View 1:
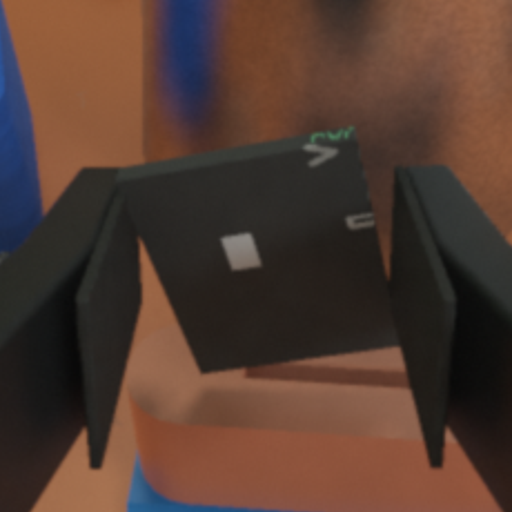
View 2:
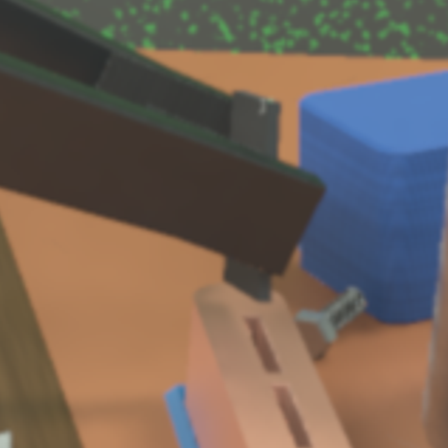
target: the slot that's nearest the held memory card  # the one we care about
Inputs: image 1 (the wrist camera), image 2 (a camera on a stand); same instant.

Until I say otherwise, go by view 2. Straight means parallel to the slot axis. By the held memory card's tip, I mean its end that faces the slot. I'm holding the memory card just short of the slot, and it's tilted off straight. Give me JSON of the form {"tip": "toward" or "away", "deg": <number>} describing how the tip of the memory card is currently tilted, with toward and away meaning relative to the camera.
{"tip": "toward", "deg": 13}
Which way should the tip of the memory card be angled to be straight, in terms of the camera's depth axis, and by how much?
Away from the camera, 13°
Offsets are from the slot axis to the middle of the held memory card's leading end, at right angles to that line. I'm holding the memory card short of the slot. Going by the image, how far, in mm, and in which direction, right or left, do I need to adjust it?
3.4 mm, right
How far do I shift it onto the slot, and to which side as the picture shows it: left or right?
3.4 mm to the right
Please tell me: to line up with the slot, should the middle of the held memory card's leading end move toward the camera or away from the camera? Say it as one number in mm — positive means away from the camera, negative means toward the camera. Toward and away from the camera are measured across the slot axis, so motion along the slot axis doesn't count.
-4.8
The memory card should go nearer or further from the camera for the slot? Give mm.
Nearer, 4.8 mm.
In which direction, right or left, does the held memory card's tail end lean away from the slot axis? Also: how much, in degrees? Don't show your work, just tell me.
2 deg left
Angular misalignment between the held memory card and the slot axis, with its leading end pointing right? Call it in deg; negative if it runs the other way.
2
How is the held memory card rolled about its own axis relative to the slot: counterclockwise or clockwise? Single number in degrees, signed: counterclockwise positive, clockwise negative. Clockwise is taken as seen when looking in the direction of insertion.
4
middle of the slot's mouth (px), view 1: (342, 374)
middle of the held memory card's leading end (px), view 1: (299, 354)
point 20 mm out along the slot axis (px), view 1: (351, 266)
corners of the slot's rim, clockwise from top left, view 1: (245, 359), (440, 372), (441, 388), (243, 376)
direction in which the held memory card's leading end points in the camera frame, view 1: [0.23, 0.72, 0.65]
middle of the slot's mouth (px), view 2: (262, 343)
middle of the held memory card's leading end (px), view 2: (246, 292)
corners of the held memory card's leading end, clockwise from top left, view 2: (222, 281), (234, 282), (271, 303), (258, 303)
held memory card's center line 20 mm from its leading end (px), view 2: (252, 169)
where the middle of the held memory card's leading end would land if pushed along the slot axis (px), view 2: (243, 330)
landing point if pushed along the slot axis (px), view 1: (298, 387)
